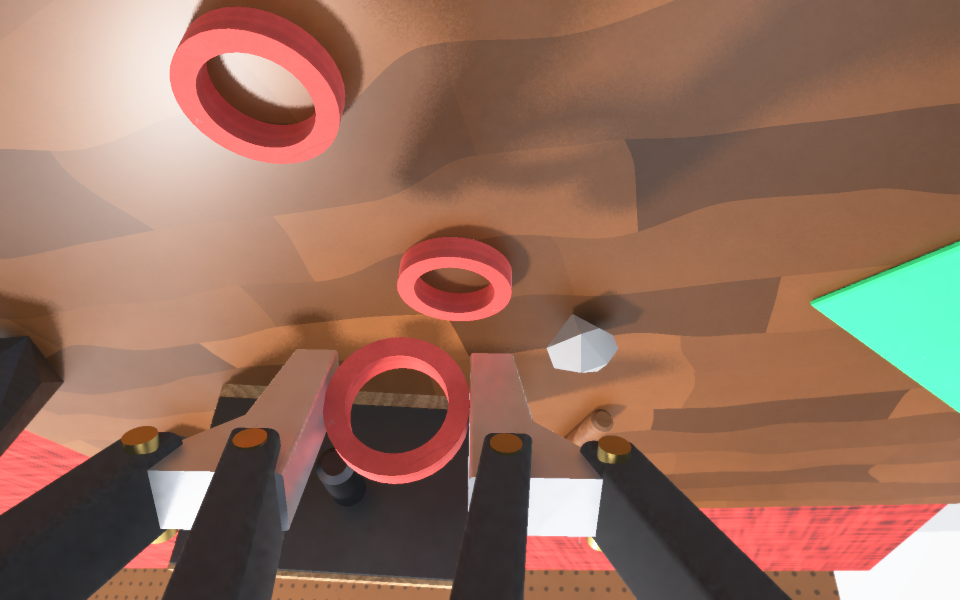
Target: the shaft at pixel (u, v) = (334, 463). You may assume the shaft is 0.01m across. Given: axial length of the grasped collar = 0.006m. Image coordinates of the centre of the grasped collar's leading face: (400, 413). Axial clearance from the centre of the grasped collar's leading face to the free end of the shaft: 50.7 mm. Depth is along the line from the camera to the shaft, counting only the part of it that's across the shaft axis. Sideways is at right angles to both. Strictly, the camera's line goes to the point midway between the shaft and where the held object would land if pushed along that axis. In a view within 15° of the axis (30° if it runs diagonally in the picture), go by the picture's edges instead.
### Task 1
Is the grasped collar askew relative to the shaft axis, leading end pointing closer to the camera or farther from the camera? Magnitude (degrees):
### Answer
2° farther
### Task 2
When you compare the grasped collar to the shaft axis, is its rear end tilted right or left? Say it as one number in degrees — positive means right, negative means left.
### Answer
-2
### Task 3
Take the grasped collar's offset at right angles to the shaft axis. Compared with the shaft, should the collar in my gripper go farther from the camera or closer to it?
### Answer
It should go farther from the camera.
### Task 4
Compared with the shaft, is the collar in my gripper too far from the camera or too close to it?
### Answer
It's too close to the camera.
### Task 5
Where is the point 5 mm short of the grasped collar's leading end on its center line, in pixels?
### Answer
(397, 403)
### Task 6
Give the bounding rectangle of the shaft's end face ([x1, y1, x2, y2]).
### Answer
[321, 451, 347, 475]
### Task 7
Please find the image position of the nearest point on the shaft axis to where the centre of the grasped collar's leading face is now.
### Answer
(285, 376)
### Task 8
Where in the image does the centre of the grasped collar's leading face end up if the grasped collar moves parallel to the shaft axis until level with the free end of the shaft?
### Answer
(418, 492)
